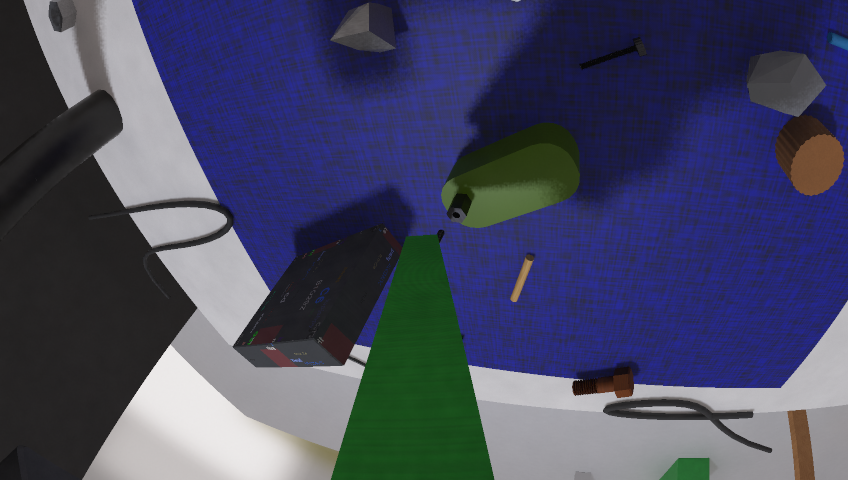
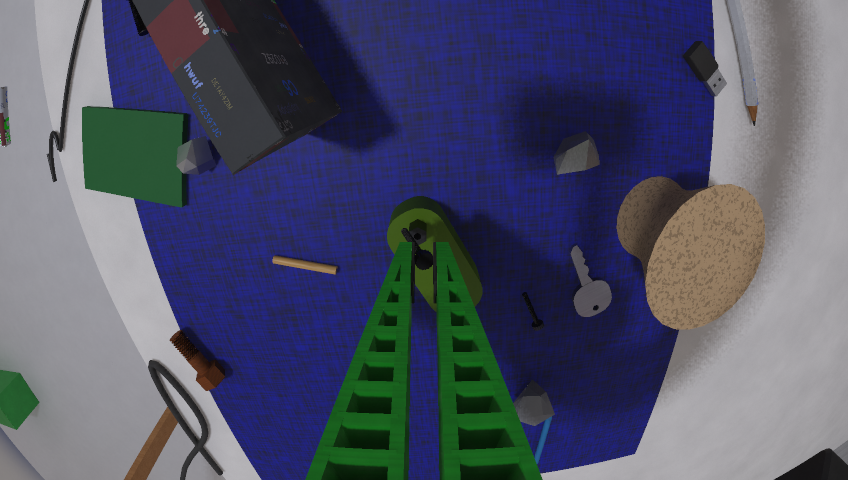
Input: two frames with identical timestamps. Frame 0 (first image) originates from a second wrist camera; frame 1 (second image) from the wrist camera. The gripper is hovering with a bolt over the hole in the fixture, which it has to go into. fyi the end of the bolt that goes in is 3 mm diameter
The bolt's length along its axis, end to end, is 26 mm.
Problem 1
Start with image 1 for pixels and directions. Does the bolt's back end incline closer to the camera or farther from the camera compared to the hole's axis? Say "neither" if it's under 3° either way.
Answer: closer
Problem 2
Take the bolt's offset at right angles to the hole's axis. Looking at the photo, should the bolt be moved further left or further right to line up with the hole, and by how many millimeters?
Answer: Further right, 3 mm
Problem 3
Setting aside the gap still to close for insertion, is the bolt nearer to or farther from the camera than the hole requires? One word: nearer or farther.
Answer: farther
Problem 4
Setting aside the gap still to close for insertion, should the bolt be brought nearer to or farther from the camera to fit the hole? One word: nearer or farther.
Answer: nearer
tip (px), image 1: (441, 232)
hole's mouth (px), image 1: (456, 215)
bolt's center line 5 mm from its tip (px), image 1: (439, 236)
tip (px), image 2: (404, 230)
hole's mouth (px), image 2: (417, 236)
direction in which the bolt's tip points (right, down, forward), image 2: [-0.33, -0.45, 0.83]
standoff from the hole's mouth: 6 mm
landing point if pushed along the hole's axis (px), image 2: (404, 225)
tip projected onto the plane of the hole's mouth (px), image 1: (445, 223)
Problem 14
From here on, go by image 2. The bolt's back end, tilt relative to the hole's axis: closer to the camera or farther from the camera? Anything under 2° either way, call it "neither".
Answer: farther
